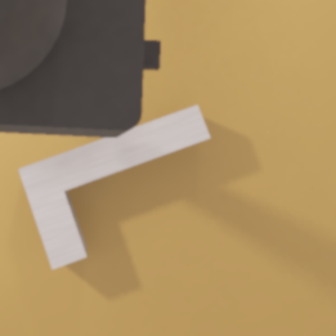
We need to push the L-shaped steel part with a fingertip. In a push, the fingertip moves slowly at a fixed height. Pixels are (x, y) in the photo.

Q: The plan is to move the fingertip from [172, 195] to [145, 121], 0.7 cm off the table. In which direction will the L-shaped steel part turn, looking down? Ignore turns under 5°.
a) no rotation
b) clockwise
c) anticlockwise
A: c

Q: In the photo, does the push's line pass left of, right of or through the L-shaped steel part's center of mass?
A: Right of it

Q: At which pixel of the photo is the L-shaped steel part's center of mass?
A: [99, 172]

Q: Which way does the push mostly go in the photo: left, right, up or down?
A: up
